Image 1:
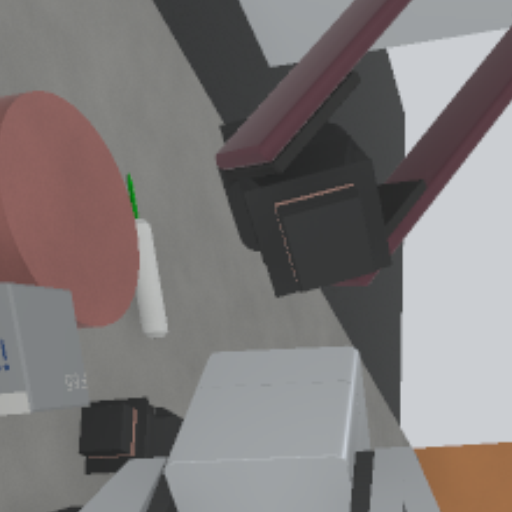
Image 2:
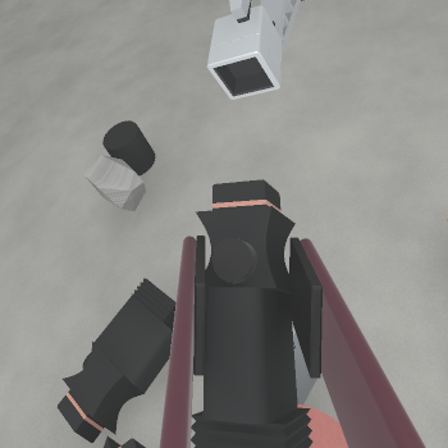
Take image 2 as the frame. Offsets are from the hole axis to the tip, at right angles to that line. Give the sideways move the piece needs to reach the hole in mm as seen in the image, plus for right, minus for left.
-4 mm
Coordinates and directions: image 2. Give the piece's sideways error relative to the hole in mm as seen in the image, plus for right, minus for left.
+4 mm
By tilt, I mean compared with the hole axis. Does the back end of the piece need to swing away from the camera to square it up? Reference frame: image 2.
No
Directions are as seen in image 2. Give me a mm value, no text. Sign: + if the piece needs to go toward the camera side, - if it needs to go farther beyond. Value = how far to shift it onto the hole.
-4
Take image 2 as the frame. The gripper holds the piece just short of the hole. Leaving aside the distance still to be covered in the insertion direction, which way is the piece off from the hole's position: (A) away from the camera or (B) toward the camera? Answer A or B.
B
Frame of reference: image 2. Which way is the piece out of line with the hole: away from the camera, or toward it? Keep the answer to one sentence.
It is out of line toward the camera.
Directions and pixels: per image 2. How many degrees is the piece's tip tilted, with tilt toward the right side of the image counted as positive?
-6.6°
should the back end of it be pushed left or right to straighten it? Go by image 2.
left
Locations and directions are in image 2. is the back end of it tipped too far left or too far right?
right
